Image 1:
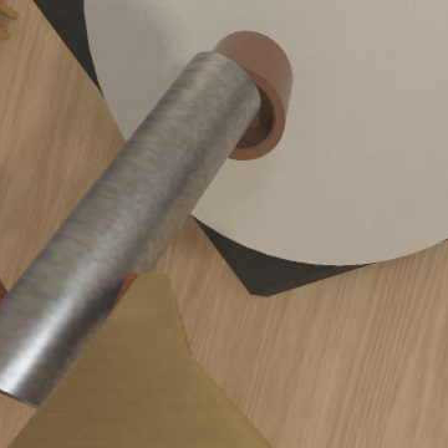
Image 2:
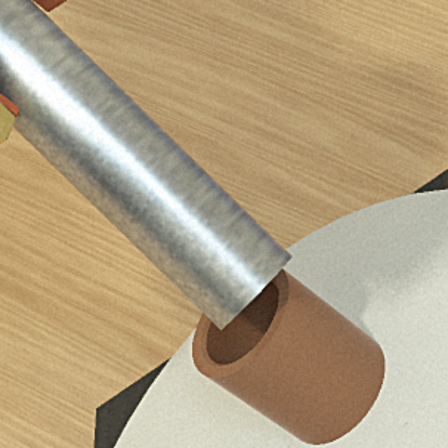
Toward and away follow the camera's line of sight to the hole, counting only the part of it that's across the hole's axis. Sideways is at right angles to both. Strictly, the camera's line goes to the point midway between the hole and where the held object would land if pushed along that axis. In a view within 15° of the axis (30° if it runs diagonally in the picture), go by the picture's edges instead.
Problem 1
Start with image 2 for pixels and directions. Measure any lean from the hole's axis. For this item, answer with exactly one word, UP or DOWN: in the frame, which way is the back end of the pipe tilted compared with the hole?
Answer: UP
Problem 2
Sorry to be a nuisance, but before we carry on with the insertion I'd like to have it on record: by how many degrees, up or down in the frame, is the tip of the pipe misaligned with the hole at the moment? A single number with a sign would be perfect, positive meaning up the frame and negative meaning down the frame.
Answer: -8°
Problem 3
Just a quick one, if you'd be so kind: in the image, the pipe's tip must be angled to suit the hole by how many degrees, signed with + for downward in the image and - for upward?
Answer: -8°
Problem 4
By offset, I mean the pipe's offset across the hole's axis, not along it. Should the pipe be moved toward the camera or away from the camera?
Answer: away from the camera
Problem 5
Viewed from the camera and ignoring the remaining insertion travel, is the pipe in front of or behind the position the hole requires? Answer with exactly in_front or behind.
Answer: in_front
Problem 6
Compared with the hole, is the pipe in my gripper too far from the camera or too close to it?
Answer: It's too close to the camera.
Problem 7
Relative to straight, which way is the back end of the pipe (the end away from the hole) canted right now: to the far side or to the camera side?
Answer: Far side
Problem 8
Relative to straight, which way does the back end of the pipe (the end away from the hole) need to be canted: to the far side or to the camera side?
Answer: Camera side
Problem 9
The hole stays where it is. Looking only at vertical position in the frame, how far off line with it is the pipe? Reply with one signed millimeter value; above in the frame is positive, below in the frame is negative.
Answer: +5.3 mm
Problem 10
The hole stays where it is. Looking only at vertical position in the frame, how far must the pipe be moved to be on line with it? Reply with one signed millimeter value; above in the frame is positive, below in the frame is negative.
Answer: -5.3 mm
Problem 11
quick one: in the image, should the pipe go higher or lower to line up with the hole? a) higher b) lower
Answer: b
